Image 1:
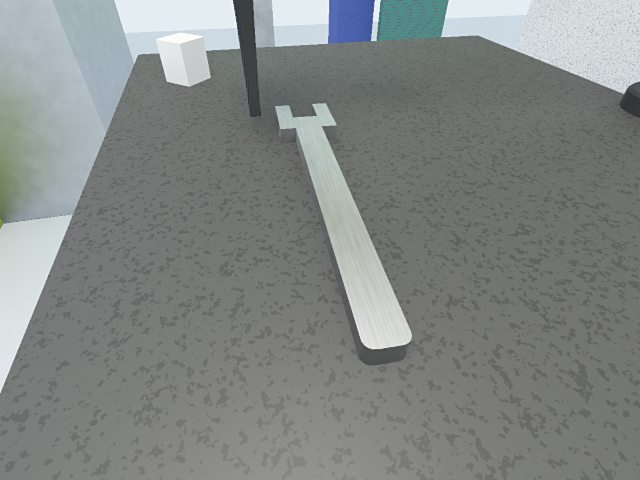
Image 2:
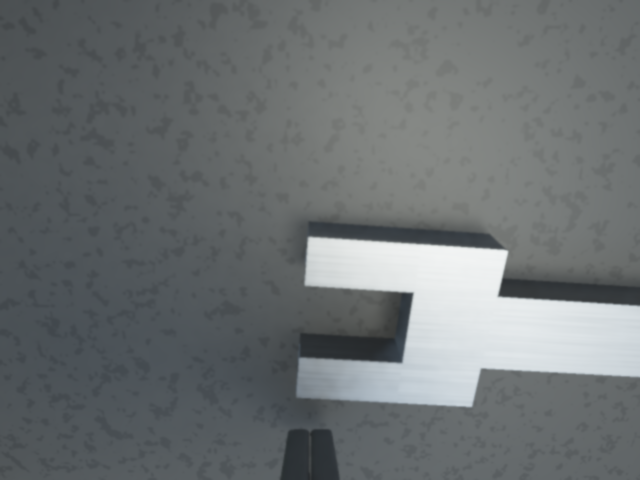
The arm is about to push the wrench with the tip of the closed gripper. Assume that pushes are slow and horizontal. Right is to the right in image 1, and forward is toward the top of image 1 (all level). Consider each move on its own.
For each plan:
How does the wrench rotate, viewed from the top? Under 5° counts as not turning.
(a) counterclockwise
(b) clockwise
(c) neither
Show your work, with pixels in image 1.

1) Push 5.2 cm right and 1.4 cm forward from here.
Center of mass: (324, 176)
Path: (255, 113) to (308, 108)
Looking along the push, its line passes 12.5 cm left of the center of mass.
Pushing on the left turns it clockwise.
Answer: b

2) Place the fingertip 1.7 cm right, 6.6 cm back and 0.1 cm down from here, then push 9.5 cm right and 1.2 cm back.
Center of mass: (324, 176)
Path: (264, 146) to (377, 154)
Looking along the push, its line passes 3.8 cm left of the center of mass.
Pushing on the left turns it clockwise.
Answer: b

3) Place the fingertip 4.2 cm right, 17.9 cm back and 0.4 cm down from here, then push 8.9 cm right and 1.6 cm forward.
Center of mass: (324, 176)
Path: (284, 235) to (421, 220)
Looking along the push, its line passes 6.2 cm right of the center of mass.
Pushing on the right turns it counterclockwise.
Answer: a

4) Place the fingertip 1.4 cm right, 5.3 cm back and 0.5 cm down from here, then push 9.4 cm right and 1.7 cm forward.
Center of mass: (324, 176)
Path: (263, 143) to (367, 136)
Looking along the push, its line passes 6.6 cm left of the center of mass.
Pushing on the left turns it clockwise.
Answer: b

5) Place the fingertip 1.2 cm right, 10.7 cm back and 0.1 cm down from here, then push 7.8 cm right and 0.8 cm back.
Center of mass: (324, 176)
Path: (252, 170) to (355, 176)
Looking along the push, its line passes 0.1 cm right of the center of mass.
That leaves almost no lever to turn it.
Answer: c

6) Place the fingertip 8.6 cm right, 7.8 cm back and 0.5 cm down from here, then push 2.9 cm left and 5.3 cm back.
Center of mass: (324, 176)
Path: (345, 158) to (309, 194)
The line of the push goes through the center of mass.
That leaves almost no lever to turn it.
Answer: c
